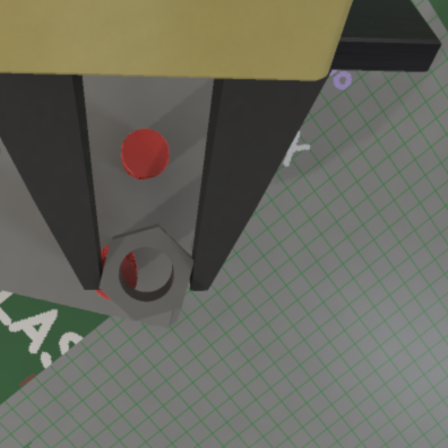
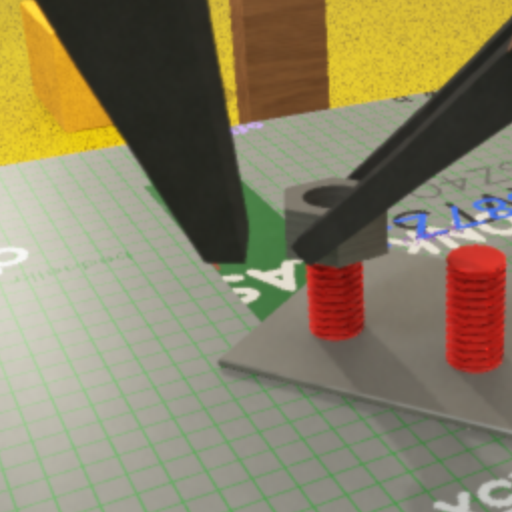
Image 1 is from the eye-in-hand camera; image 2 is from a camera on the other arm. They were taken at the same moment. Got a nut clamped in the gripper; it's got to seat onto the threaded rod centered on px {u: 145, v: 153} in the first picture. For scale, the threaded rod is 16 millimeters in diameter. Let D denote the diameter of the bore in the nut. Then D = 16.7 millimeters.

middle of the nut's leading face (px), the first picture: [146, 267]
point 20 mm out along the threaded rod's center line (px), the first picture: [148, 148]
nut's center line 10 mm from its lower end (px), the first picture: [146, 272]
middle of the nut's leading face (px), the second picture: [336, 245]
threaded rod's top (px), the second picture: [476, 256]
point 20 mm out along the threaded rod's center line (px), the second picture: [477, 184]
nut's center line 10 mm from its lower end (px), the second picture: [335, 209]
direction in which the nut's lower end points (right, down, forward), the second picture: [-0.02, 0.93, 0.37]
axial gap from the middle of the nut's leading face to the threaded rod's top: 0.7 mm
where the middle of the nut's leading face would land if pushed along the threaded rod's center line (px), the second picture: [336, 247]
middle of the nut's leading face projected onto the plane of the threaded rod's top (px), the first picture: [146, 266]

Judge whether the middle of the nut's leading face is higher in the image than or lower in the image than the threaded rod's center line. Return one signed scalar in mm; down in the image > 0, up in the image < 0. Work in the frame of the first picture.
36.6

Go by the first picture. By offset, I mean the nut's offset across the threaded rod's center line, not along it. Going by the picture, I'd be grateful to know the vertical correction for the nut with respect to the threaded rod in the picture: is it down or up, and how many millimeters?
Up, 36.6 mm

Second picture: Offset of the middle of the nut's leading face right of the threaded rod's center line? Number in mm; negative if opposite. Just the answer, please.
-36.0

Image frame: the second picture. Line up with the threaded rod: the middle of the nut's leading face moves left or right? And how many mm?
36.0 mm right
